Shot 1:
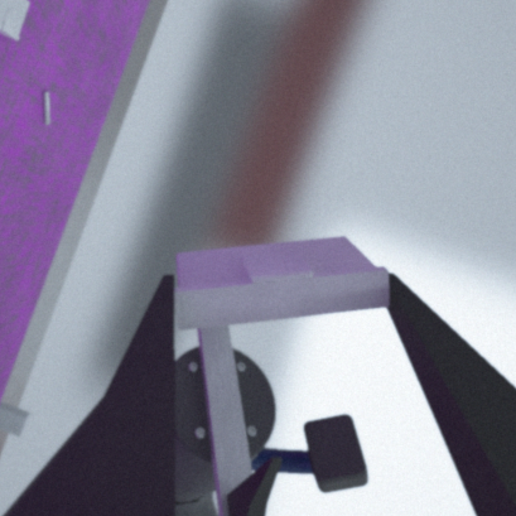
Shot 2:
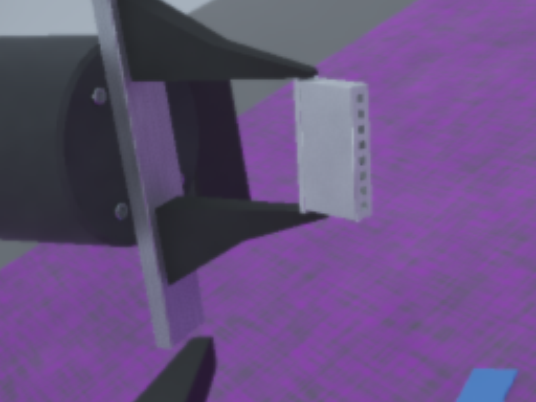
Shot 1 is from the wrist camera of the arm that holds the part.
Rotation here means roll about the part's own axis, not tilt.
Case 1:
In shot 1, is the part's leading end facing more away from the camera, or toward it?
away
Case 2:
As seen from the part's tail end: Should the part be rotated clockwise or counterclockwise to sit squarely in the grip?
clockwise
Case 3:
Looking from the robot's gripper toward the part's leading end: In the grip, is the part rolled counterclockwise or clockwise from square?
counterclockwise
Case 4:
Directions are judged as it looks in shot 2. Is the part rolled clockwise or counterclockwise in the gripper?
clockwise
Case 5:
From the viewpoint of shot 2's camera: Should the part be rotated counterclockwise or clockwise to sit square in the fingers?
counterclockwise
